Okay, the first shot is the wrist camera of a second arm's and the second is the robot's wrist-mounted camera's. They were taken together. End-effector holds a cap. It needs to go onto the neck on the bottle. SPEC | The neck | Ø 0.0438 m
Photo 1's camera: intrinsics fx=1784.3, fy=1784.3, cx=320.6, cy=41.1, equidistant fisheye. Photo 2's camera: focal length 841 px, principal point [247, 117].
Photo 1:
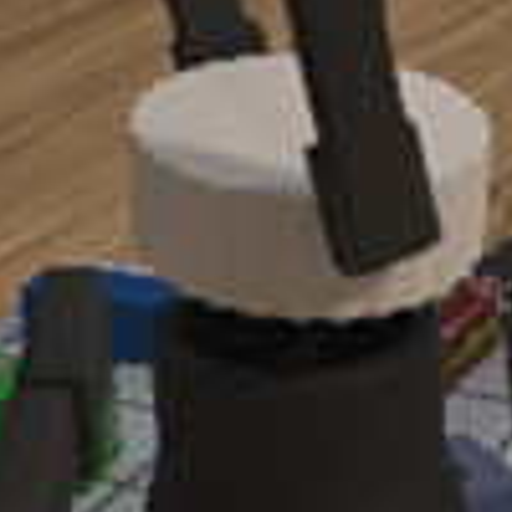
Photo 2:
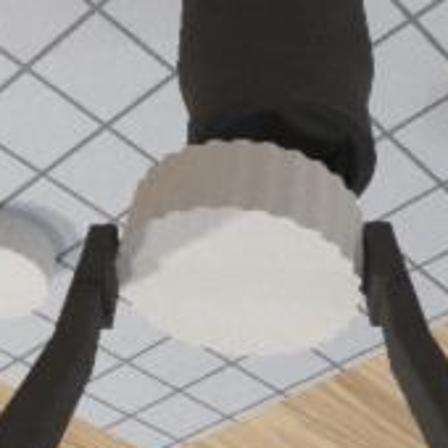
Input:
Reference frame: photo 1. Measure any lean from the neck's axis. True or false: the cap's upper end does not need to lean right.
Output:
true
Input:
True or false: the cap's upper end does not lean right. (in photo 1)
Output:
false
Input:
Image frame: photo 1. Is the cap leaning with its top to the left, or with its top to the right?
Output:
Top to the right
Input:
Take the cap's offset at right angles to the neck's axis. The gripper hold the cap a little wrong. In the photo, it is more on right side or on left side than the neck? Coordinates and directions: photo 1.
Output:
Right side
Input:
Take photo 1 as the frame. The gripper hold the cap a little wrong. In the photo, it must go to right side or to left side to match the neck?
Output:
Left side
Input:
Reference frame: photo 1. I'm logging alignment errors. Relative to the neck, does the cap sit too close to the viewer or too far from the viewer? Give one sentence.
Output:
It sits too close to the viewer.
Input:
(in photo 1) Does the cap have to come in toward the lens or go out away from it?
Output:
out
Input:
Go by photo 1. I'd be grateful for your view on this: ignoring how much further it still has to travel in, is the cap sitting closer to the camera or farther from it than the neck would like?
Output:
closer
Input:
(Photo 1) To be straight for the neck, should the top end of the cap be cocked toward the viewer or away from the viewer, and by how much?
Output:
Away from the viewer, 6°
